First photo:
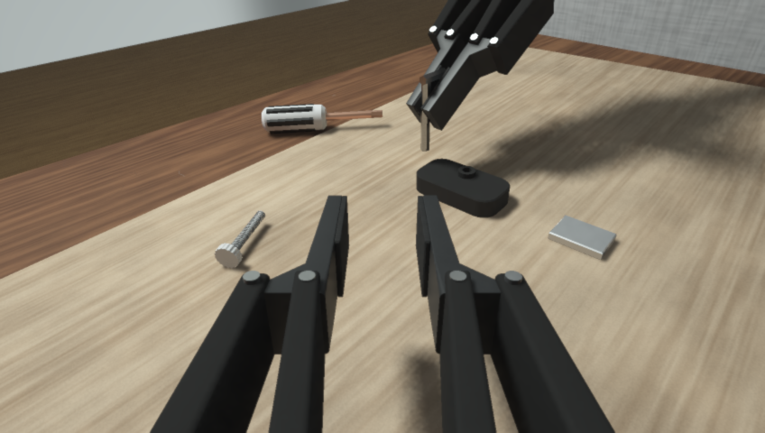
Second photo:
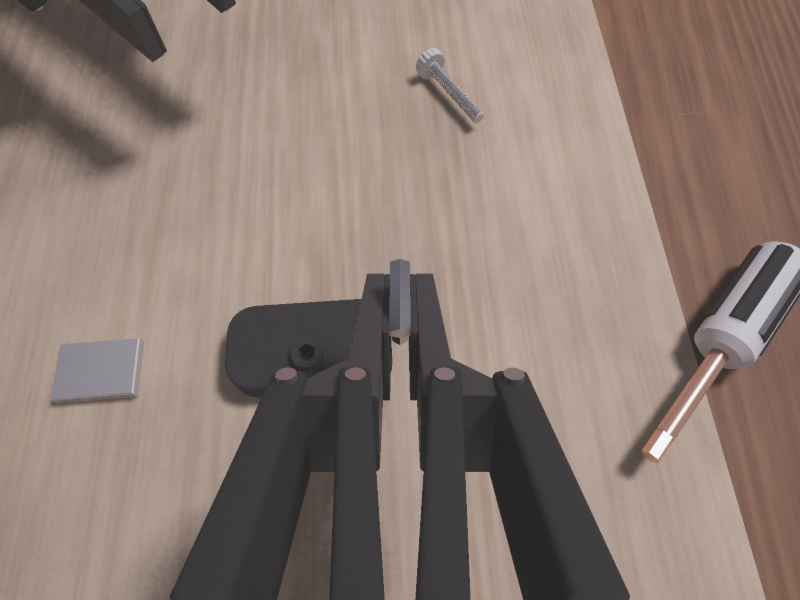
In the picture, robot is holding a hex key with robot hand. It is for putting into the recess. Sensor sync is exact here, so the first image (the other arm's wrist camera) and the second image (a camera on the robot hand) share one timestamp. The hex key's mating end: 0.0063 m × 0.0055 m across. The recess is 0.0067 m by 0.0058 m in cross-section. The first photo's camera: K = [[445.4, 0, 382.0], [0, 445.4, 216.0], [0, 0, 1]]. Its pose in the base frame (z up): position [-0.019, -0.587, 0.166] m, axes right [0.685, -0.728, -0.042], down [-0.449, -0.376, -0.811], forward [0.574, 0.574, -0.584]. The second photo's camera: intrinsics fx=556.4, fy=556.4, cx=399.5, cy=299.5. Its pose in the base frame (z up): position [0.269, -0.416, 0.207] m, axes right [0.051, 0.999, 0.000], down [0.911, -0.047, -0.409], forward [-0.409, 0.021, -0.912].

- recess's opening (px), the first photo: [466, 170]
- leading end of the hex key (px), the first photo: [424, 150]
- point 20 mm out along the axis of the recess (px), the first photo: [469, 142]
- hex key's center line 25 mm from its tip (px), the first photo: [425, 116]
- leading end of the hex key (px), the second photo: [399, 337]
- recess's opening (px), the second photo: [306, 352]
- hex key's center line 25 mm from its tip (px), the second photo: [399, 309]
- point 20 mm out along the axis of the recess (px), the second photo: [297, 332]
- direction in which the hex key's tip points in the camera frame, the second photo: [0.00, 0.41, 0.91]
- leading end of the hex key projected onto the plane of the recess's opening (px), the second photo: [399, 341]
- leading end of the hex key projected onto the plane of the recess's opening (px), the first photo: [424, 156]
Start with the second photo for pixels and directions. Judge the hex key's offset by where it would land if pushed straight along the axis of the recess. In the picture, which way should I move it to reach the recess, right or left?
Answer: left
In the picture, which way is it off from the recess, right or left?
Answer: right
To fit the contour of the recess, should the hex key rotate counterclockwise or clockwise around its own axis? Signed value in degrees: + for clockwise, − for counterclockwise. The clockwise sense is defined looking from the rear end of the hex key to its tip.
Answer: -4
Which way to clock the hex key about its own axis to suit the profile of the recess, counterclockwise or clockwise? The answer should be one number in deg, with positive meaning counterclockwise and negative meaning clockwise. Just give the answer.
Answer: 4
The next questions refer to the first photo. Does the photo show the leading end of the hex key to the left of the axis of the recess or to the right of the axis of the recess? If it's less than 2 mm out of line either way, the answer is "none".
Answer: left
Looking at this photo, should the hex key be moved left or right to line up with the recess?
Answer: It should be moved right.
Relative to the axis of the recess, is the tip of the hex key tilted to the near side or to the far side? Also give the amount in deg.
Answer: 0°
